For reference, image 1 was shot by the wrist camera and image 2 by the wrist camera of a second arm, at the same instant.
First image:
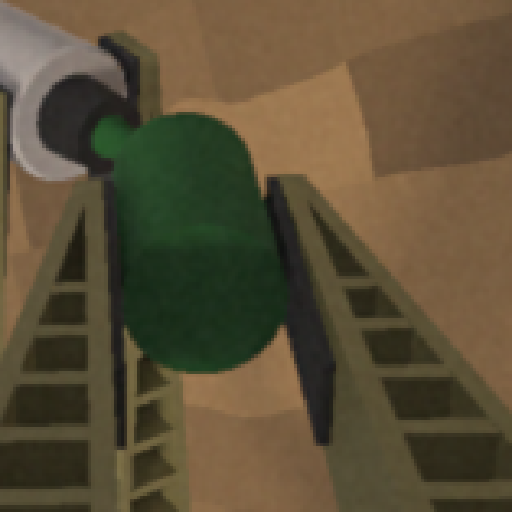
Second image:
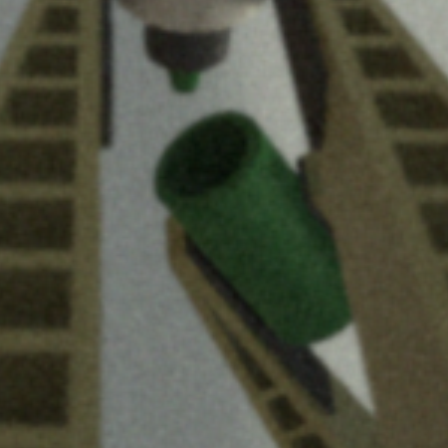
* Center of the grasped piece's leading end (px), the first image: [183, 177]
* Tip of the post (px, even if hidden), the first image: [137, 150]
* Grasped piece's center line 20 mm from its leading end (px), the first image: [195, 250]
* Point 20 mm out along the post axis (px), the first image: [237, 205]
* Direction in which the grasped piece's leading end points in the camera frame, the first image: [0.03, -0.44, 0.90]
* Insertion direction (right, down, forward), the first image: [-0.53, -0.38, 0.76]
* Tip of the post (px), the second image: [184, 85]
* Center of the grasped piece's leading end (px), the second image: [205, 158]
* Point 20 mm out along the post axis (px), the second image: [178, 203]
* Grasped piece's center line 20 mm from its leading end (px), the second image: [278, 246]
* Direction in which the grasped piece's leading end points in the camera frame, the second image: [-0.56, -0.68, -0.47]
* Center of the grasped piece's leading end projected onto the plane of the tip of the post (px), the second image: [210, 74]
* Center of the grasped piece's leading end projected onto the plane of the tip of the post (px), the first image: [114, 139]
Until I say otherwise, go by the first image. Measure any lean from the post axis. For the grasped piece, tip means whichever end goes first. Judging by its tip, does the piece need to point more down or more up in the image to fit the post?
down
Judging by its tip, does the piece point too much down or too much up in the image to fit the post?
up
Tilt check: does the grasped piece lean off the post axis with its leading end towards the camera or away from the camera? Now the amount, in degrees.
29 degrees away
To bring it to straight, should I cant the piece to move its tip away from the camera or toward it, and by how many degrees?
Tip toward the camera, 29°
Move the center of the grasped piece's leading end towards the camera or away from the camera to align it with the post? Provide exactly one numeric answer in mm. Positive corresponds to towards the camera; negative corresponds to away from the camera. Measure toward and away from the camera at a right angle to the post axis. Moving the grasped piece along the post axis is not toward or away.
-4
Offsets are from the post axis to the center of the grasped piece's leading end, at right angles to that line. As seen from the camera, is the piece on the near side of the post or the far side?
near
